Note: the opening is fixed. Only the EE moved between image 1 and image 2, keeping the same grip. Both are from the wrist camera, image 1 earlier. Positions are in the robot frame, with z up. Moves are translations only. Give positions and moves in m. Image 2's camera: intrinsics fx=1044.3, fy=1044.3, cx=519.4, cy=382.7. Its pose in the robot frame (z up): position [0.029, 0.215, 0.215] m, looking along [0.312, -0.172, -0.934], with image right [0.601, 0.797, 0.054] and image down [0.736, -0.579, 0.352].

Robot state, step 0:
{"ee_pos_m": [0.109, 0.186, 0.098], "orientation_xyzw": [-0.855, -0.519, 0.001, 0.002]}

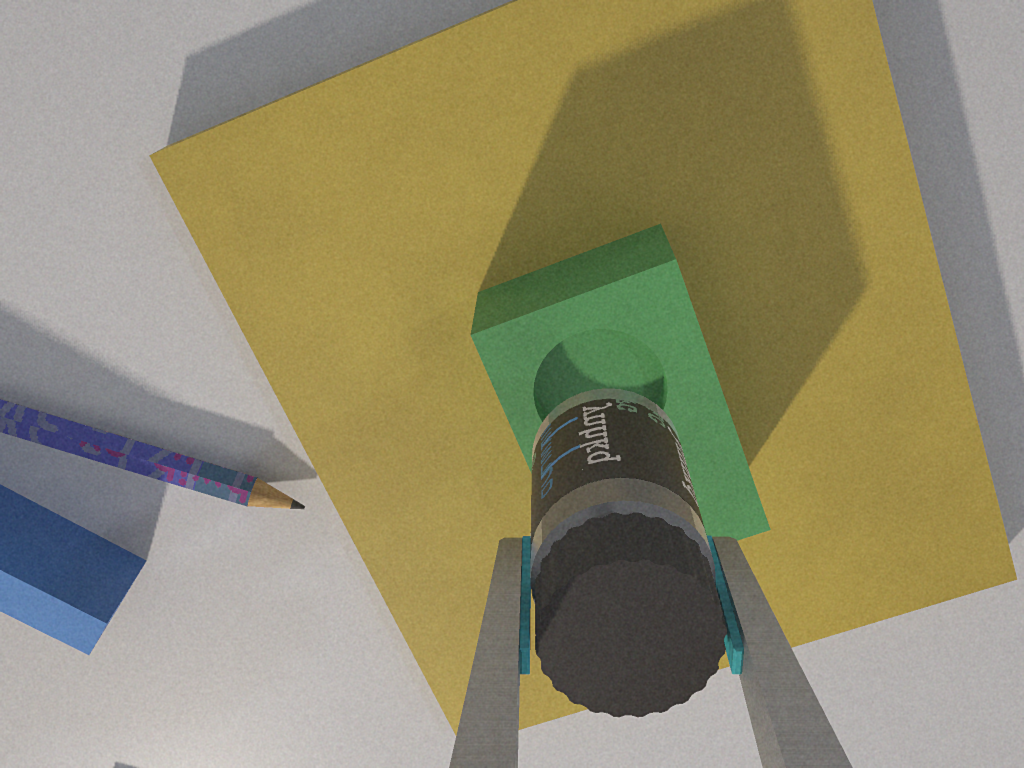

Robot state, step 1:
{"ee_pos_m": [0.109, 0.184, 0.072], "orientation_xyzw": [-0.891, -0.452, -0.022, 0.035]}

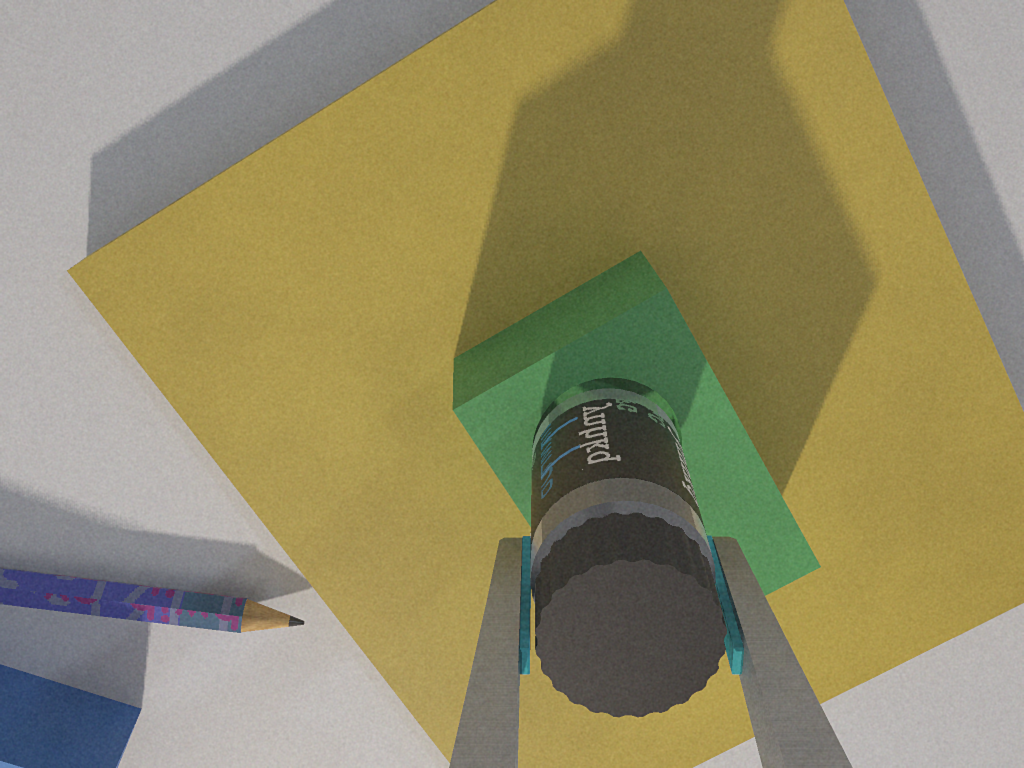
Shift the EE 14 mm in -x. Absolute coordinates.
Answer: [0.095, 0.184, 0.072]
